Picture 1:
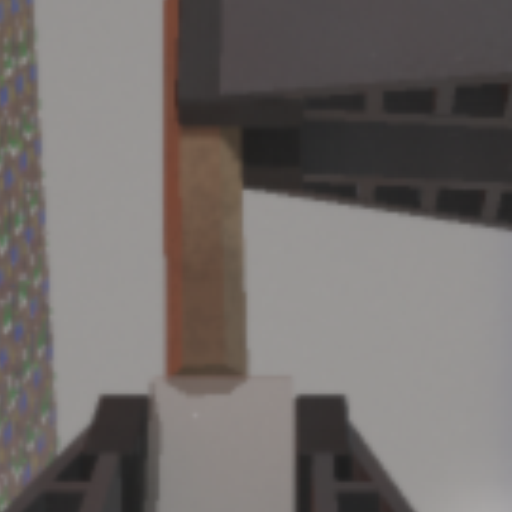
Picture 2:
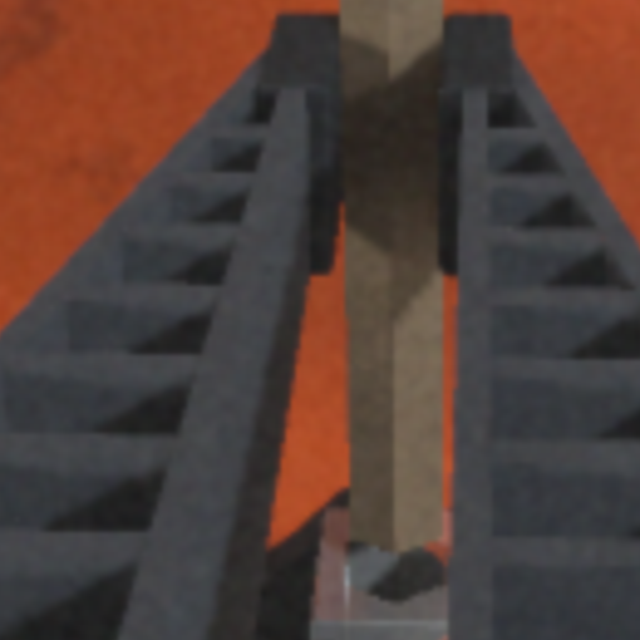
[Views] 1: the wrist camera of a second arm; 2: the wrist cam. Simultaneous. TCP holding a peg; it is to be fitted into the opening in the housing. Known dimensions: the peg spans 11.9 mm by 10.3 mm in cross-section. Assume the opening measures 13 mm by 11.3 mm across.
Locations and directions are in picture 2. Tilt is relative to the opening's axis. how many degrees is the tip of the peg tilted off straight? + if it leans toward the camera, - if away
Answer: +2°
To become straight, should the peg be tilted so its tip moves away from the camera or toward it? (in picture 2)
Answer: It should be tilted so its tip moves away from the camera.
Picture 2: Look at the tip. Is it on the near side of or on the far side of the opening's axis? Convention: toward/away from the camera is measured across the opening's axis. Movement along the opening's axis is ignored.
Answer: far side
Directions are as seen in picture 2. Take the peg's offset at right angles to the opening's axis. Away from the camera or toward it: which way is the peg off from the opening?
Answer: away
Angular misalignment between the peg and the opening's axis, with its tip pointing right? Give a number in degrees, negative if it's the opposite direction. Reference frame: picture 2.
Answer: 0
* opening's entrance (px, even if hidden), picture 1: (225,401)
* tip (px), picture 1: (206,380)
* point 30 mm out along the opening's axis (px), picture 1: (229,220)
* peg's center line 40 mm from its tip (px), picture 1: (202,145)
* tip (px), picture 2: (397,521)
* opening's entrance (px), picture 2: (396,562)
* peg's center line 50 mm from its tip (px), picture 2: (393,110)
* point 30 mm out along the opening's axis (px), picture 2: (395,328)
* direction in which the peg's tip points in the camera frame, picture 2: [0.00, 0.96, 0.28]
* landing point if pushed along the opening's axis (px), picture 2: (397,546)
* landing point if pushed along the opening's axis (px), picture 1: (205,401)
